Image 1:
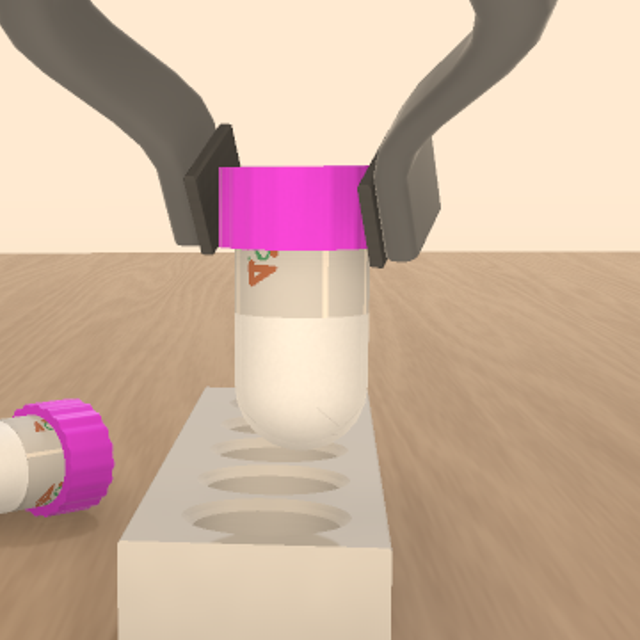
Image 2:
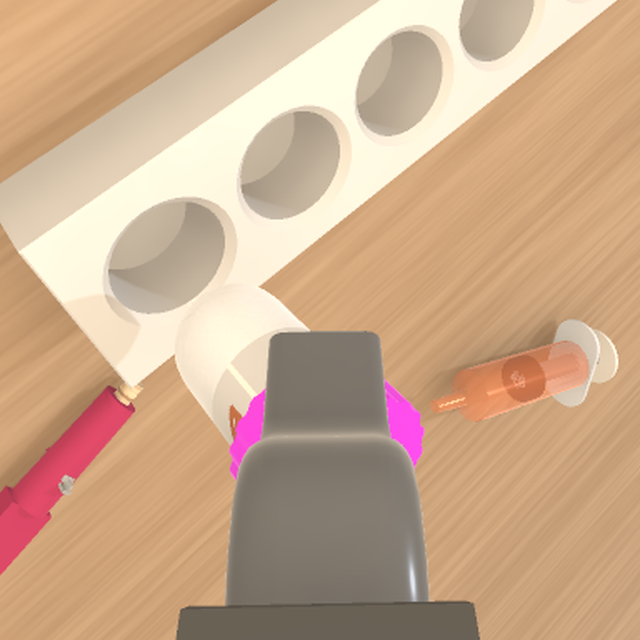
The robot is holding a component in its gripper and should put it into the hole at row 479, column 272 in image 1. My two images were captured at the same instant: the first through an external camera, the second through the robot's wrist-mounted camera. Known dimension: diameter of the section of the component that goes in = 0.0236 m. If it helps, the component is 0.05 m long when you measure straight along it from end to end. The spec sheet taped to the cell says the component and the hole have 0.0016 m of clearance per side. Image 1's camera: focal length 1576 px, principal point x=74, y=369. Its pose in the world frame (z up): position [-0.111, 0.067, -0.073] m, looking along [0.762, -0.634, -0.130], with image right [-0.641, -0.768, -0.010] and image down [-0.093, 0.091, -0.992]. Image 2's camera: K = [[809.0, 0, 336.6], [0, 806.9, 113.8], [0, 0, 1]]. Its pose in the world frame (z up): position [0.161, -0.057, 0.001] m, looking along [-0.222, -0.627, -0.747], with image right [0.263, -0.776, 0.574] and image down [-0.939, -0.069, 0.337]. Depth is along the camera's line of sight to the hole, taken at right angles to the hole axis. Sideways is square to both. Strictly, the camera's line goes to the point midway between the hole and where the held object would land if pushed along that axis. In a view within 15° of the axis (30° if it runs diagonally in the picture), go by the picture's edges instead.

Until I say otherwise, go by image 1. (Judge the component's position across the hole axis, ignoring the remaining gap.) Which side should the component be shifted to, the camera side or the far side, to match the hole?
The far side, 35 mm.
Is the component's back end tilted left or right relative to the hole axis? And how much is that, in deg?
0 deg
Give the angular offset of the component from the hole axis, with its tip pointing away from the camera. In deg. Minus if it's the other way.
0
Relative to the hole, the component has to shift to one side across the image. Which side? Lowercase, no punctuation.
left
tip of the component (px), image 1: x=300, y=448
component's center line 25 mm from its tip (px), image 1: x=301, y=310
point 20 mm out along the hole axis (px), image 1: x=273, y=381
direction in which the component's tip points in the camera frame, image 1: [0.01, 0.99, 0.13]
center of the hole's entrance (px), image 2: x=296, y=169
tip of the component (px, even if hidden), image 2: x=208, y=314
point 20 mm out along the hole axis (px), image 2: x=348, y=206
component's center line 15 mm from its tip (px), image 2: x=244, y=354
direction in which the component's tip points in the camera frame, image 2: [-0.57, -0.34, 0.75]
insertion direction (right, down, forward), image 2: [-0.57, -0.34, 0.75]
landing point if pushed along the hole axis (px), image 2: x=182, y=283
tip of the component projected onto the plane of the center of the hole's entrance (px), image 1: x=299, y=517
